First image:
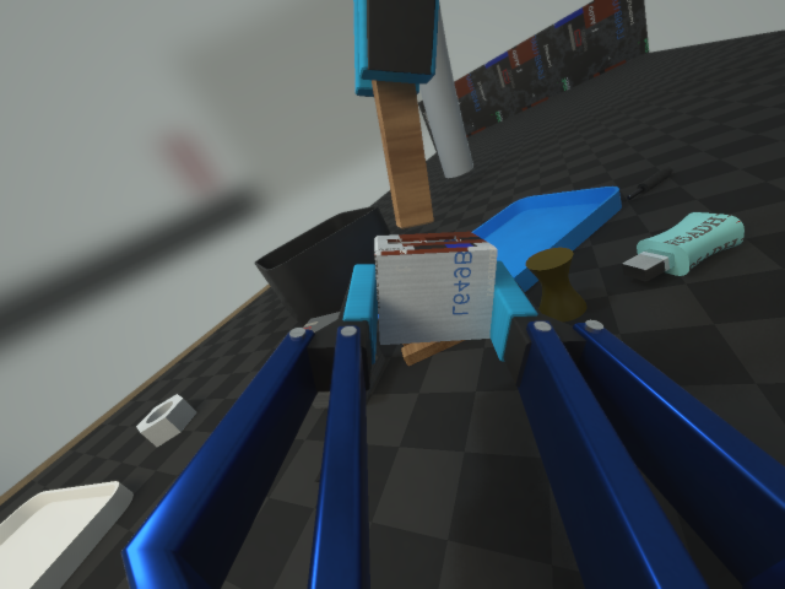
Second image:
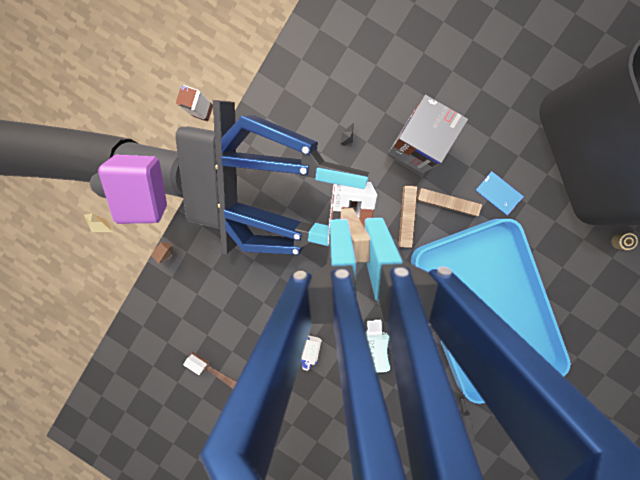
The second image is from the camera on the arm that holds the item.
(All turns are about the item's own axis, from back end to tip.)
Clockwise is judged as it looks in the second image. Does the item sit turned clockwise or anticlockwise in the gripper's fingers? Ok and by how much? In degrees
0°
